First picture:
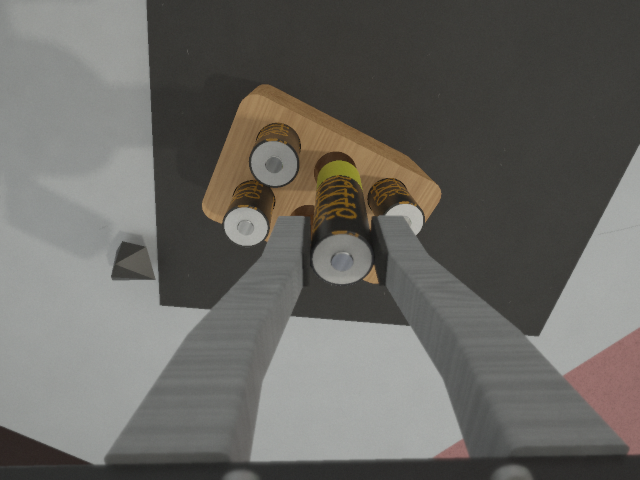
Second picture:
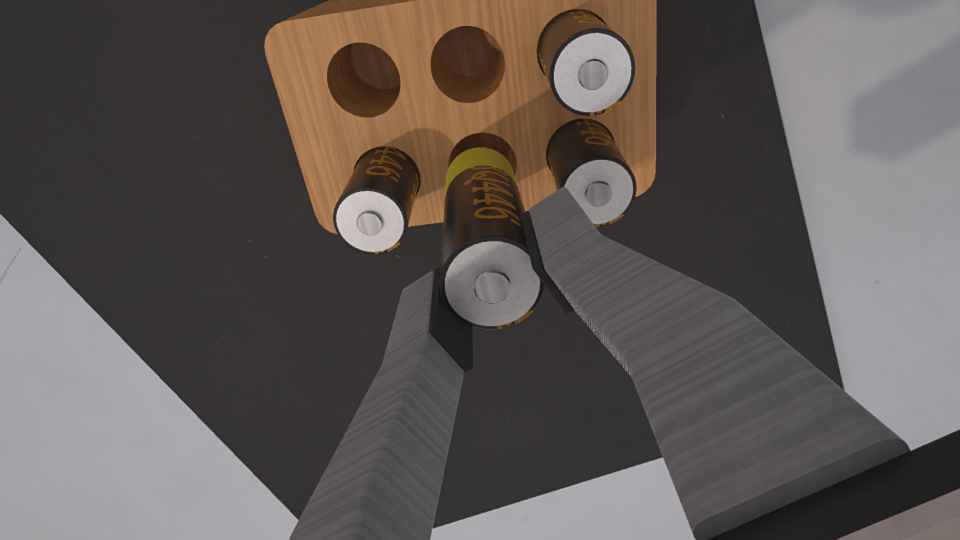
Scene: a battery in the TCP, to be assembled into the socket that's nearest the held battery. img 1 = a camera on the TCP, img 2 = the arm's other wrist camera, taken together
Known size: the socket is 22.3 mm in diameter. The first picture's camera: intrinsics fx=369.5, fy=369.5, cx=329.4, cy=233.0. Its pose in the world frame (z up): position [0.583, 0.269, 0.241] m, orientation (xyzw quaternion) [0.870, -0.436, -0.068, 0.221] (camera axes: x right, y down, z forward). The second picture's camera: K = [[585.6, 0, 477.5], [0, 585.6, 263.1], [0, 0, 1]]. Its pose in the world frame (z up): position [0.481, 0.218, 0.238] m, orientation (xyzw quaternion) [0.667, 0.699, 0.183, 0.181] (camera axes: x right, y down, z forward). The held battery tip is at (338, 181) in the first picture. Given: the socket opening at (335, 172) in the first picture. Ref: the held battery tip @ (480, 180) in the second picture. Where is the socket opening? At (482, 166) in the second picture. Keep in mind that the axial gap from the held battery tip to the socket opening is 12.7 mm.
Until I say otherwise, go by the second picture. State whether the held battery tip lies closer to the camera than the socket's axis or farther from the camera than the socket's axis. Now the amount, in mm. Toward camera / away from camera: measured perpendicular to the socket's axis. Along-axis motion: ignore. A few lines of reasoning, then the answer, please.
The second picture: tip at (480, 180), socket at (482, 166)
The first picture: tip at (338, 181), socket at (335, 172)
Let g be the gap along the axis, d the offset away from the second picture's camera, and s the offset to the right in the second picture
s ≈ -0.7 mm
In the second picture it looks 4.5 mm out along the axis: 0.35 g + 0.94 d = 4.5
In the first picture it looks 4.3 mm out along the axis: 0.31 g - 0.59 d - 0.75 s = 4.3
Solving: g = 12.5 mm, d = 0.1 mm
Final answer: 0.1 mm farther
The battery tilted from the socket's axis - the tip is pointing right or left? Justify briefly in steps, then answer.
Tip at (480, 180)
50 mm back along its center line: (487, 245)
If it were straight, that would be at (479, 261)
The difference has a component of 8.4 px right
At about 4.33 px/mm, that's 8.4 / 4.33 = 1.9 mm
Its rear end leans asin(1.9 / 50) = 2° that way, so its tip points left
Final answer: Left
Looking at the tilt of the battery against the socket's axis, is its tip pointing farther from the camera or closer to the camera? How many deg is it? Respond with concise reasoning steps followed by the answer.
If it were straight, the battery would be seen about 22° from end-on
It's seen about 17° from end-on
Its rear end leans 22 - 17 = 5° closer to the camera, so its tip points farther from the camera
Final answer: 5 deg farther
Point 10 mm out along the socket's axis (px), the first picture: (337, 178)
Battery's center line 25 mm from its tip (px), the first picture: (339, 202)
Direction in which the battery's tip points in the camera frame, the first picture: [0.01, -0.48, 0.87]
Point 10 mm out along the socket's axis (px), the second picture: (482, 177)
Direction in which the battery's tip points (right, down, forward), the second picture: [-0.03, -0.42, 0.91]
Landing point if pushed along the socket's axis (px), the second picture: (480, 166)
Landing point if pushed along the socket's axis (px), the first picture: (336, 173)
